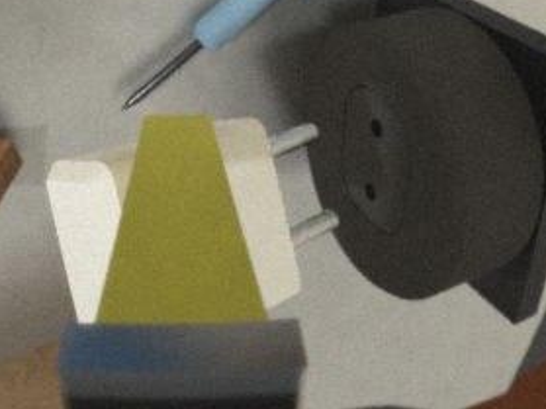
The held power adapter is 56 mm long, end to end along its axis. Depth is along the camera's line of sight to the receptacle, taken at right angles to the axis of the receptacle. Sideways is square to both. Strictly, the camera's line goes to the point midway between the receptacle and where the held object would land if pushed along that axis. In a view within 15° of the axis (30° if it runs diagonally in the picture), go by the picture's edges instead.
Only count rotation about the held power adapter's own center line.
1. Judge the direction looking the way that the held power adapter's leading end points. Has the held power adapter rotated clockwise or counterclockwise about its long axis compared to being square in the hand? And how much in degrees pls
Counterclockwise, 26°

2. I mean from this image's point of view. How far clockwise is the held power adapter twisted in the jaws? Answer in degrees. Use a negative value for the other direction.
-26

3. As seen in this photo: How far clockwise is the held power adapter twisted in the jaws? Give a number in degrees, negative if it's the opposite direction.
-26

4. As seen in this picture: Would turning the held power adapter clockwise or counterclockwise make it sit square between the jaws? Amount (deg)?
Clockwise, 26°
